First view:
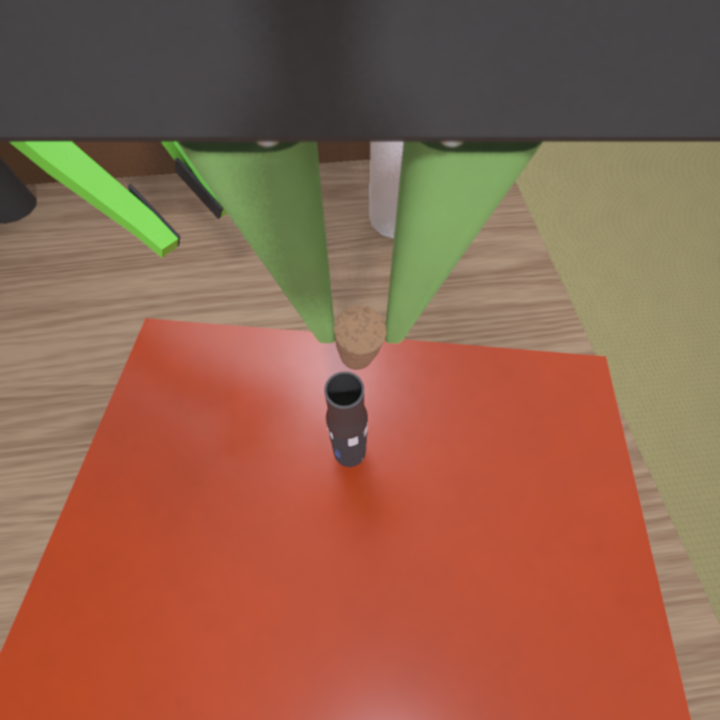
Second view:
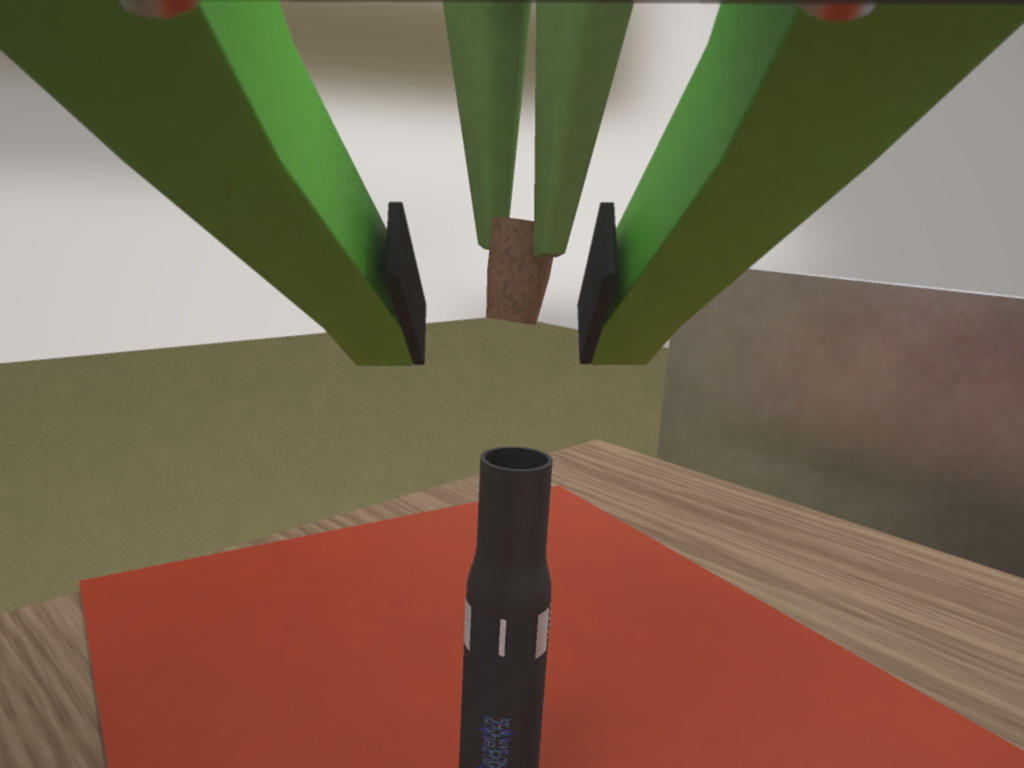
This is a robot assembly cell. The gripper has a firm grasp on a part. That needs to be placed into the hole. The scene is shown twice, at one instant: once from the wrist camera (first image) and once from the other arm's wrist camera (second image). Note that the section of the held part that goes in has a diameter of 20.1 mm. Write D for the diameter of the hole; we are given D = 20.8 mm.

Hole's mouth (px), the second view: [516, 458]
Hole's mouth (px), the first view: [344, 389]
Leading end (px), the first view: [356, 353]
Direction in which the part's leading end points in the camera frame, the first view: [-0.06, 0.31, 0.95]
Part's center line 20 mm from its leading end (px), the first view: [358, 338]
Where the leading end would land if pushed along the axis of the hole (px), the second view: [504, 451]
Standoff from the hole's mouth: 43.8 mm
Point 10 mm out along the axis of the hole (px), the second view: [518, 428]
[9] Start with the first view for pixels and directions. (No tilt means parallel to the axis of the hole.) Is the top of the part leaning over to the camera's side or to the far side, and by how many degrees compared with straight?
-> To the camera's side, 10.1 degrees.
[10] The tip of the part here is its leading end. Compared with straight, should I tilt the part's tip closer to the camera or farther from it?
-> Closer to the camera.
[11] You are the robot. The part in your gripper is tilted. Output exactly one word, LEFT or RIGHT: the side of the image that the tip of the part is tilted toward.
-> LEFT
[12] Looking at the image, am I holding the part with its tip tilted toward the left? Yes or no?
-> Yes
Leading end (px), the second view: [511, 321]
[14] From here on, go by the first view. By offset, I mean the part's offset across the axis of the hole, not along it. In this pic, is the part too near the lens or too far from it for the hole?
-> Too near
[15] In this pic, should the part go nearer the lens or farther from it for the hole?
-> Farther
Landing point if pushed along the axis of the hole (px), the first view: [357, 390]
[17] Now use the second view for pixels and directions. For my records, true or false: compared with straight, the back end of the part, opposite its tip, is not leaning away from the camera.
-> False
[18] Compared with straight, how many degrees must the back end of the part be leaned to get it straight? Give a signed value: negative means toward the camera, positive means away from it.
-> -8.9°
